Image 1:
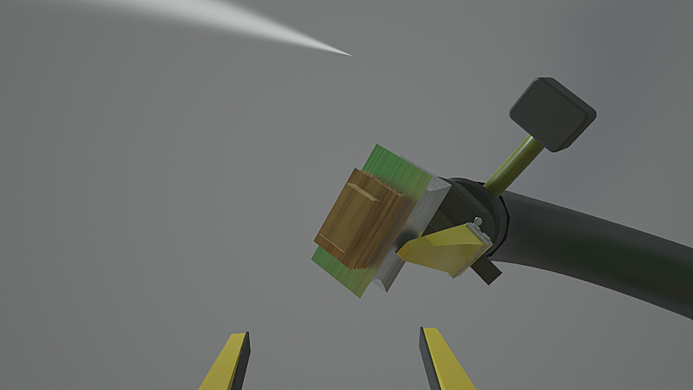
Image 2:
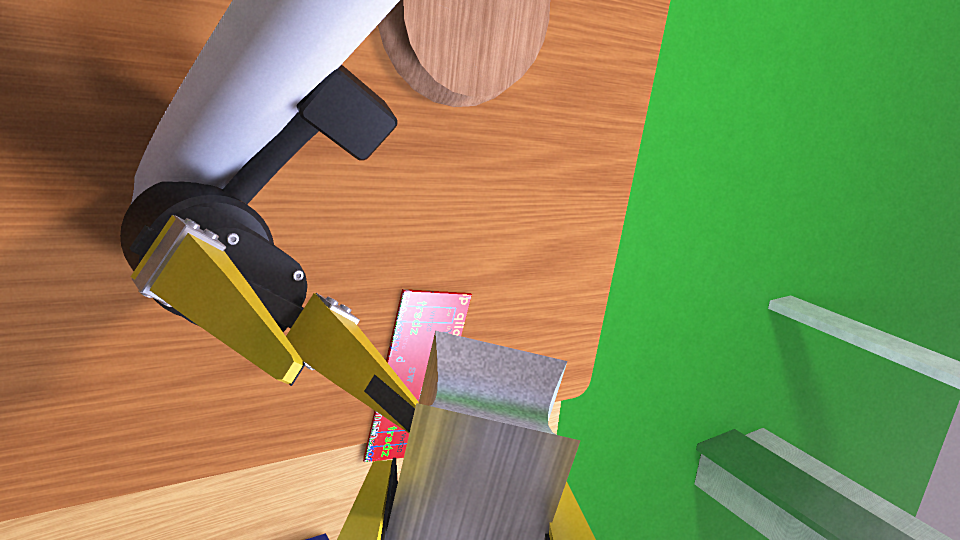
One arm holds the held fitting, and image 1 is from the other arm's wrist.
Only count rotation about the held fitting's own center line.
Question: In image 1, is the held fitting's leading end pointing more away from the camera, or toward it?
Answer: toward
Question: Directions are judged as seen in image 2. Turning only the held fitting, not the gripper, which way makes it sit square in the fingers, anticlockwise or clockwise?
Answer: anticlockwise
